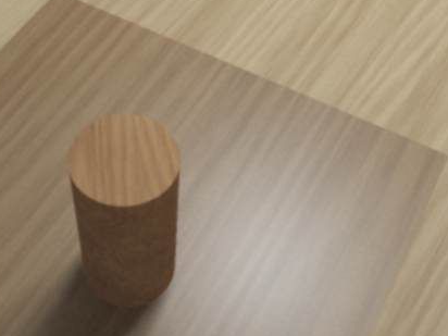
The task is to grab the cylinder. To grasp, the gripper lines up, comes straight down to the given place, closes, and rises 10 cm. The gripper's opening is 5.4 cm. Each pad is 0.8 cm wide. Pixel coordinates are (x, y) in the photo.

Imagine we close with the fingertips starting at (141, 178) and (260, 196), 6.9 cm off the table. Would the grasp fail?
Yes
